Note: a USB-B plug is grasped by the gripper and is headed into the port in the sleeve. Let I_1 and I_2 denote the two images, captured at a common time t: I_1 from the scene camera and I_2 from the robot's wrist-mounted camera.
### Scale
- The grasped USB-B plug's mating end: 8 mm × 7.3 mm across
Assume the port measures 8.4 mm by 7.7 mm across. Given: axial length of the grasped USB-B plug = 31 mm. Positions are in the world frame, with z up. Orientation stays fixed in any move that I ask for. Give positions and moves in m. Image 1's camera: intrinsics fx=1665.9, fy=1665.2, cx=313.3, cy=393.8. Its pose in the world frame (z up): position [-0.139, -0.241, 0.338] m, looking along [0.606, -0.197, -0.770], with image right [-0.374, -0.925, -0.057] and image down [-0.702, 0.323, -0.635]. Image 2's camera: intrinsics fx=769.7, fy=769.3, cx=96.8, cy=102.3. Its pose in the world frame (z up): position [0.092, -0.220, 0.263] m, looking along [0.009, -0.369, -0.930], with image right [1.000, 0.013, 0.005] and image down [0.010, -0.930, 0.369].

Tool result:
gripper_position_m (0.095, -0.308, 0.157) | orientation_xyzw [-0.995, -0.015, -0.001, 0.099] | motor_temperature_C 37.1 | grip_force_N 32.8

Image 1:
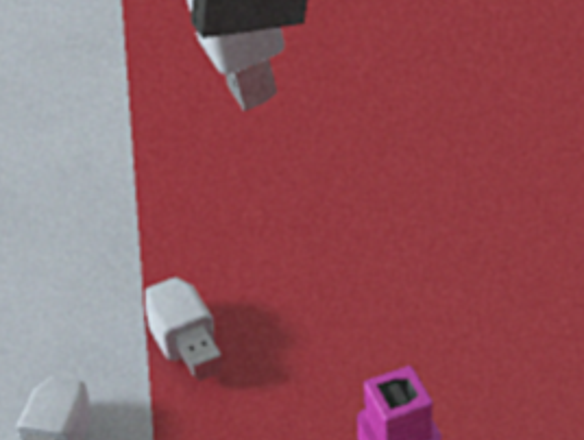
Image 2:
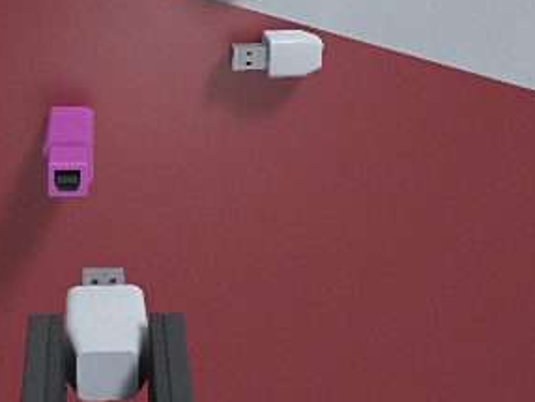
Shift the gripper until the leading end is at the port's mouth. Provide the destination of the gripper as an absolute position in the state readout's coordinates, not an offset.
(0.085, -0.331, 0.068)
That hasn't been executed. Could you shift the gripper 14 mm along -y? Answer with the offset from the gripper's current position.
(0.000, -0.014, 0.000)
